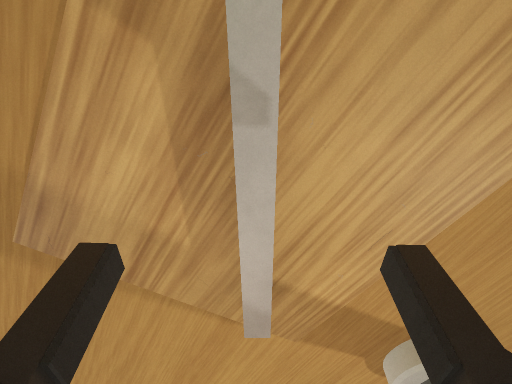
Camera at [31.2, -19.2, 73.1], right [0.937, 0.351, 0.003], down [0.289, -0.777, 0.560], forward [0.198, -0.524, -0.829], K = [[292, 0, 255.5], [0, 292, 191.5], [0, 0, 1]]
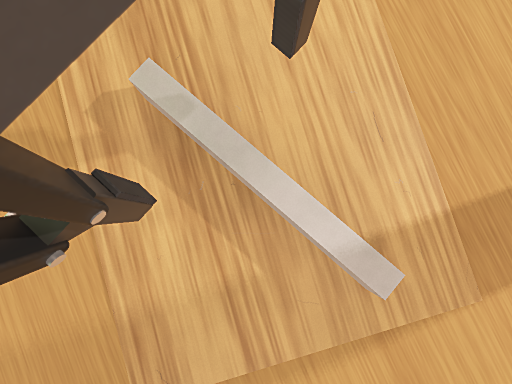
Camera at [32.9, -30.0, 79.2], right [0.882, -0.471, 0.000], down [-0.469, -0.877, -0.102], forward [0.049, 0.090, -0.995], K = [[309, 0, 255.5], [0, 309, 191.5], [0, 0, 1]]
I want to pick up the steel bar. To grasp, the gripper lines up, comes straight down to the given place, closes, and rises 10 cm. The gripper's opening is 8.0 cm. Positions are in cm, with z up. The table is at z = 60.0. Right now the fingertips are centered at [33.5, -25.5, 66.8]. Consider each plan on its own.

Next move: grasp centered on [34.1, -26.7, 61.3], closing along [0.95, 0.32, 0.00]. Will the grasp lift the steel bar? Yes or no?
Yes

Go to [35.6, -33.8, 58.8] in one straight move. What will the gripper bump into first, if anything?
The table

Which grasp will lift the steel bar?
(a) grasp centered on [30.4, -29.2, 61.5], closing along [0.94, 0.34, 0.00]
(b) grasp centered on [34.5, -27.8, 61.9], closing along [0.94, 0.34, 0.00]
(b)

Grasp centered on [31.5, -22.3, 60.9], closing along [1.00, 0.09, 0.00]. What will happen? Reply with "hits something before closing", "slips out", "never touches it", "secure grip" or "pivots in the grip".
pivots in the grip

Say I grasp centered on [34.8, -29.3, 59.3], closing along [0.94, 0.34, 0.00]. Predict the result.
A finger hits the table on the way in.

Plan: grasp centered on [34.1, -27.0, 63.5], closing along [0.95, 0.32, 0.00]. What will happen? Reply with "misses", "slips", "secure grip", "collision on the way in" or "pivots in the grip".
misses
